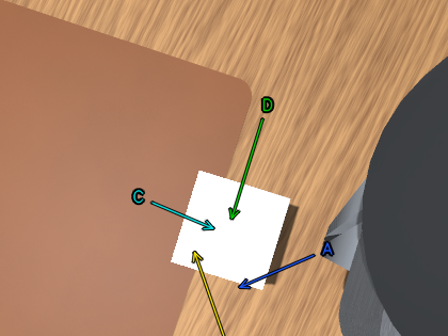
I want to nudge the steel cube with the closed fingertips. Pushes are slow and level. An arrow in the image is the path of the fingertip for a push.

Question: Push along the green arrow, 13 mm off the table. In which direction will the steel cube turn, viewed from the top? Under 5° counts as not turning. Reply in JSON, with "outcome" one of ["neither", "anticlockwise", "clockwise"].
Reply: {"outcome": "neither"}

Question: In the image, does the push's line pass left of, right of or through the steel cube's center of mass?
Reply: Through it

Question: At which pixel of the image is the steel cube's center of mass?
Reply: (228, 233)

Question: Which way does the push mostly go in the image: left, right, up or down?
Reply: down
